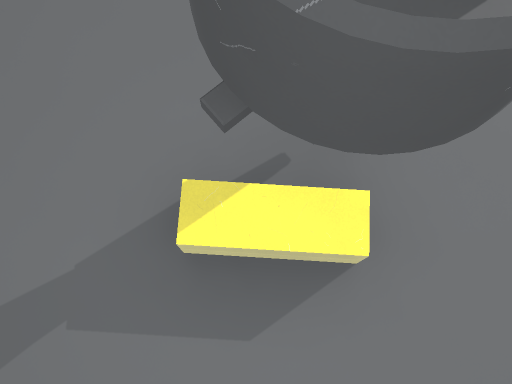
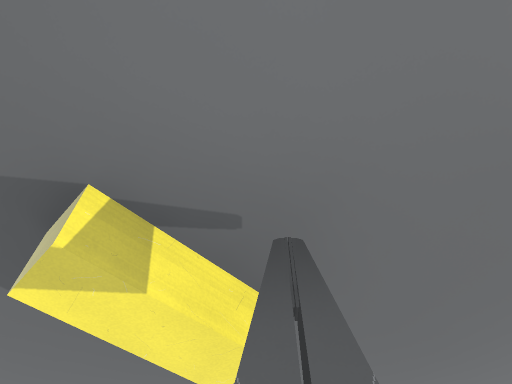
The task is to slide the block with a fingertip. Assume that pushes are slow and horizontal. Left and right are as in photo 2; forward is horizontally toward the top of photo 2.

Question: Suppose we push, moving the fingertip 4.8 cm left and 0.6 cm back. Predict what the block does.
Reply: It slides, and turns counterclockwise by about 25° (seen from above).

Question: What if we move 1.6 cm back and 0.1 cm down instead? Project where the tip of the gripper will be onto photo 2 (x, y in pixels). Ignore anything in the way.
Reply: [284, 279]

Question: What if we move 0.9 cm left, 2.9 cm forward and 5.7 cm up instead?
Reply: [257, 378]
